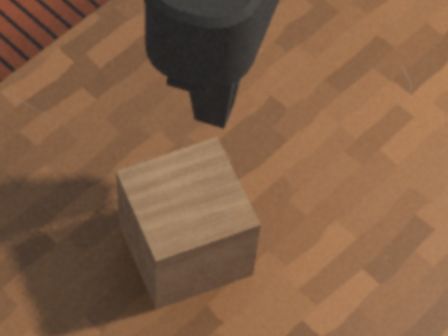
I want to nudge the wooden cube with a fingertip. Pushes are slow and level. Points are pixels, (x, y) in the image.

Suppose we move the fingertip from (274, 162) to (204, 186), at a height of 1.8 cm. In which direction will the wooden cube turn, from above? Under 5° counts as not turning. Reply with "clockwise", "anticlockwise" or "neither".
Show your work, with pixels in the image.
In the image, it goes mostly left.
The center of mass is at (186, 224). Projected to the push's height, it's at (185, 235).
The push's line passes above the center of mass.
Pushing left, above the center of mass, turns it counterclockwise.
Answer: anticlockwise
